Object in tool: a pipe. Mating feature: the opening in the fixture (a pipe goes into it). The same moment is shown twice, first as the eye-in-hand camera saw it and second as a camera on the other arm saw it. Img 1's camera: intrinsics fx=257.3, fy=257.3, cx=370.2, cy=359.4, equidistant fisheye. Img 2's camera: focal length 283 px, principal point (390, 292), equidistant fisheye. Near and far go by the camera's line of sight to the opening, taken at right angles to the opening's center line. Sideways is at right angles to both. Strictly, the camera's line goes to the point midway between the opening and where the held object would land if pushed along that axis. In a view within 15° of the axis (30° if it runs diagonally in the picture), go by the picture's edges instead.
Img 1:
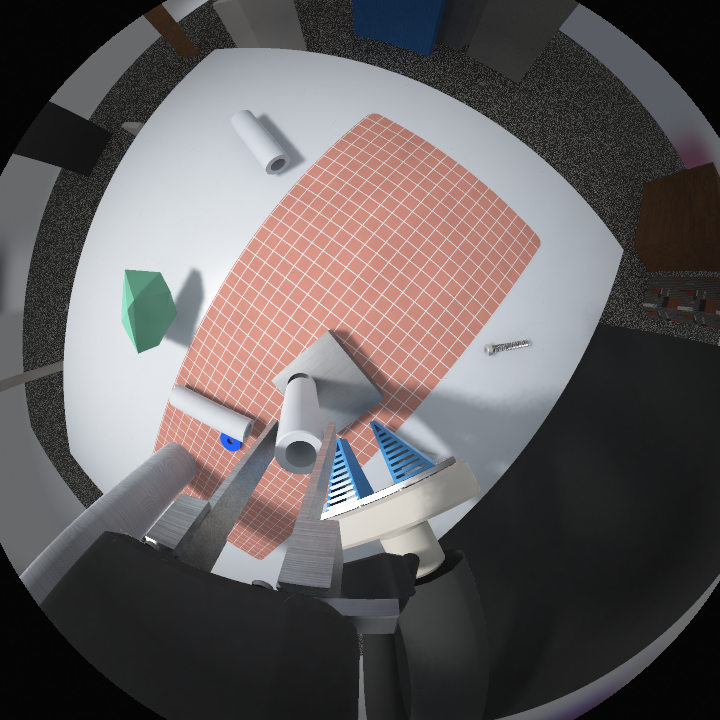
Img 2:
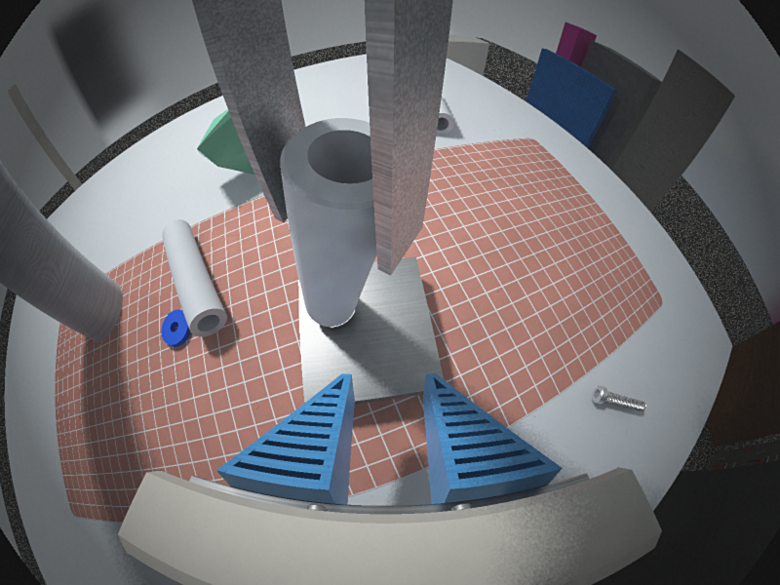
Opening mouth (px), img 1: (301, 387)
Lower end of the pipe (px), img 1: (301, 392)
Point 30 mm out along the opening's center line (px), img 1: (292, 398)
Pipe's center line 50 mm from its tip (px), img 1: (300, 414)
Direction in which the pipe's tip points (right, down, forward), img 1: [-0.25, -0.19, 0.95]
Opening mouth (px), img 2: (332, 303)
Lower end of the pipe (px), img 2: (330, 301)
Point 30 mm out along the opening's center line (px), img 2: (321, 278)
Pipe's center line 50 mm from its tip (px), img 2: (333, 262)
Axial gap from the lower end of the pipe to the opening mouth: 9 mm
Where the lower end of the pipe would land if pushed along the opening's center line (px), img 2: (332, 307)
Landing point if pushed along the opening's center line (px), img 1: (303, 389)

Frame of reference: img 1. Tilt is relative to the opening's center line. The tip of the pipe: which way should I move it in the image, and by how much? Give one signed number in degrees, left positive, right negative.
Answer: -14°

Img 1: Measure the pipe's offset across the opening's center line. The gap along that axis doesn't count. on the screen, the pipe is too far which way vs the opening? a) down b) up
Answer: a

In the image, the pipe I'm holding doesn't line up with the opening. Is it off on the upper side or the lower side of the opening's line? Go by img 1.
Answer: lower
